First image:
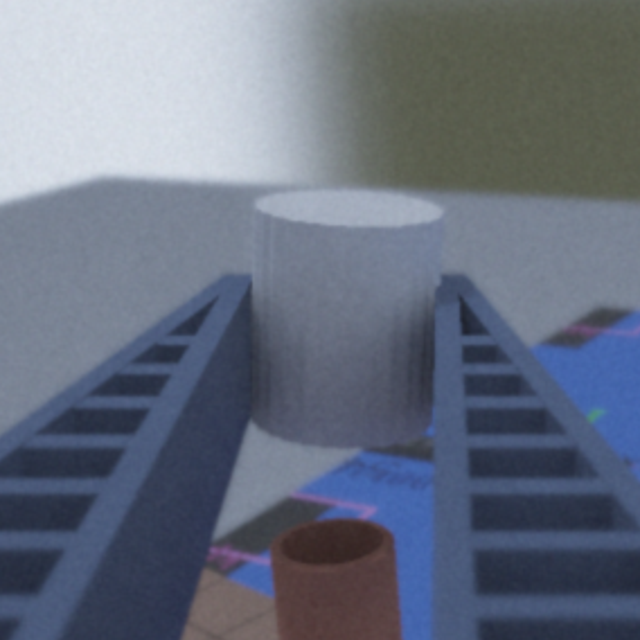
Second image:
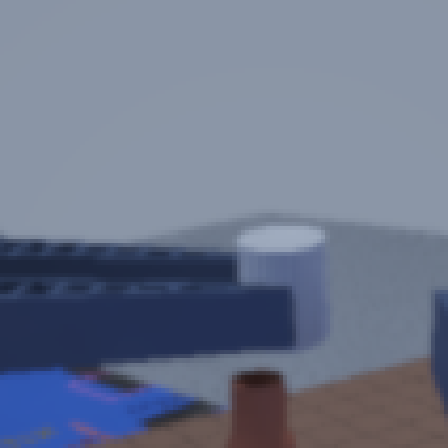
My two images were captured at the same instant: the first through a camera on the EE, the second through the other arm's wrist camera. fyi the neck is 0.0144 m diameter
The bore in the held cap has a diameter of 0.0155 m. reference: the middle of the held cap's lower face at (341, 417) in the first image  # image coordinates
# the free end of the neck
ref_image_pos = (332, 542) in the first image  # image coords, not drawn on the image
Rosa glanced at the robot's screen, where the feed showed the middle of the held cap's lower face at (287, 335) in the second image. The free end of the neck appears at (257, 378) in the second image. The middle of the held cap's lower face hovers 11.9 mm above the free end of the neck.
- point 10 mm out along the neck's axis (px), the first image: (324, 460)
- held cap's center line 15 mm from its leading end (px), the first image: (346, 293)
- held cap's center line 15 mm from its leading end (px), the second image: (283, 277)
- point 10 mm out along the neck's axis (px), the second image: (255, 340)
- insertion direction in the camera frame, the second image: [0.04, 0.96, 0.29]
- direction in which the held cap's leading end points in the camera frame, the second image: [0.06, 0.91, 0.40]
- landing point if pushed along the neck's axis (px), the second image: (288, 381)
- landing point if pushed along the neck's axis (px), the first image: (349, 511)

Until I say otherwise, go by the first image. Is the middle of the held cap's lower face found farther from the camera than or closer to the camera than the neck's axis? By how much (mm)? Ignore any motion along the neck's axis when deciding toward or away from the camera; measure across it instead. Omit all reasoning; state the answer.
8.3 mm farther

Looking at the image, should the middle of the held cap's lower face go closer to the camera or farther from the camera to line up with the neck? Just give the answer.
closer

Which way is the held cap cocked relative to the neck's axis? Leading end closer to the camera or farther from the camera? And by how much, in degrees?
0°

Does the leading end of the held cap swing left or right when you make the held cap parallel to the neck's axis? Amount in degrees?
7° right
